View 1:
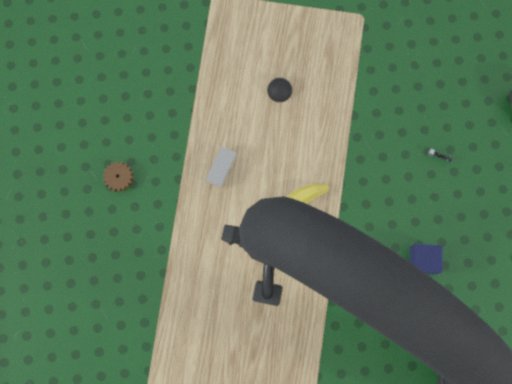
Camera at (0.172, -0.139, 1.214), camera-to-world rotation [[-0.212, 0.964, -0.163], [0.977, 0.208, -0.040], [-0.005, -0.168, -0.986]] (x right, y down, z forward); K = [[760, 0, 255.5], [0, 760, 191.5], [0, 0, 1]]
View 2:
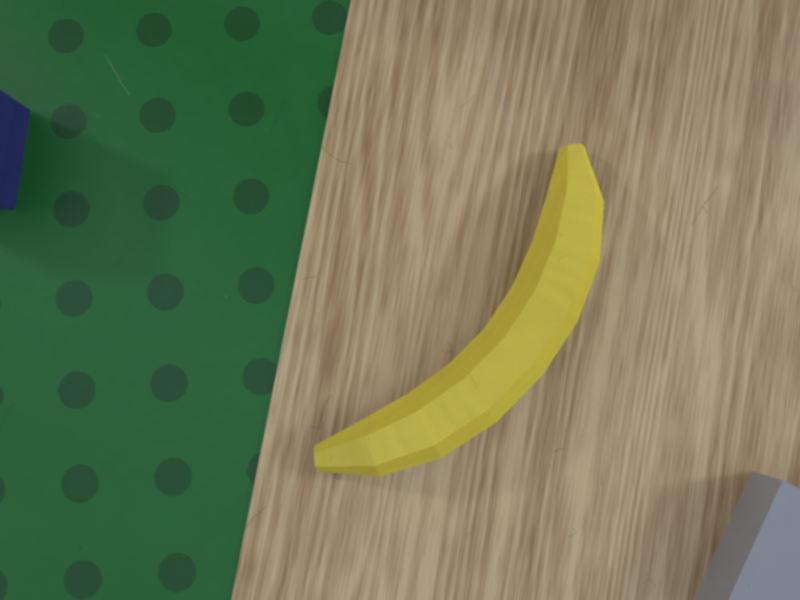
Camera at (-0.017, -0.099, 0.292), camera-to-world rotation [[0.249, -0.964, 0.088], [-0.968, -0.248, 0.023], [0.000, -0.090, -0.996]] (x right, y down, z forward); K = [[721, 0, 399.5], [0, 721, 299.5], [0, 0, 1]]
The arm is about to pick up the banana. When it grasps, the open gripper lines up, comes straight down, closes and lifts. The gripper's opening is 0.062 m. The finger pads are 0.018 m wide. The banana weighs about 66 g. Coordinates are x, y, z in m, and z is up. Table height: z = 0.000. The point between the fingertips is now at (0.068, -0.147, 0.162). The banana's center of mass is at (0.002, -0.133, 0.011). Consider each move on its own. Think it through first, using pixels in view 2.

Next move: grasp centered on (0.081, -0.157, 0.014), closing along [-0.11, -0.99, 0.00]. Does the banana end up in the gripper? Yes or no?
Open fingertips: (530, 134) and (678, 188)
Their height above the table: 0.014 m
Way in: clear.
The fingers overlap it by 0.002 m from their tips.
They meet a corner or a slope.
That's too steep for friction to hold.
Answer: No

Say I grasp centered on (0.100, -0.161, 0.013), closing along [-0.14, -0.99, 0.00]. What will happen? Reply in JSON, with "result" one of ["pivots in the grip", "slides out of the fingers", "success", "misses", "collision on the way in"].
Open fingertips: (552, 90) and (698, 147)
Their height above the table: 0.013 m
Way in: clear.
Between the pads: nothing. They close 0.014 m to the side of it.
Answer: {"result": "misses"}

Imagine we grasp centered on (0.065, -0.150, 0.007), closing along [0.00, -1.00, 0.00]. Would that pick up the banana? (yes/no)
Open fingertips: (499, 179) and (649, 216)
Their height above the table: 0.007 m
Way in: clear.
The fingers overlap it by 0.014 m from their tips.
Width at the pads: 0.023 m
Once gripped, the pads press on it about 5° from head-on.
Weight: about 66 g
Center of mass: (497, 339), 0.065 m horizontally from the middle of where it's gripped
The pads can hold that.
Answer: yes

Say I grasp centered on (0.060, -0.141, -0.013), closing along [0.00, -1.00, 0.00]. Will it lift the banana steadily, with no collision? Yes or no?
Open fingertips: (470, 197) and (611, 232)
Their height above the table: -0.013 m
Way in: a finger hits the table at (628, 208).
Answer: No

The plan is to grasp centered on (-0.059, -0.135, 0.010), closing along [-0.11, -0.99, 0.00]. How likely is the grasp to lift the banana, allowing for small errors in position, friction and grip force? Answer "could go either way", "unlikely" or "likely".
Open fingertips: (388, 467) and (540, 525)
Their height above the table: 0.010 m
Way in: a finger hits the banana at (395, 448).
Answer: unlikely
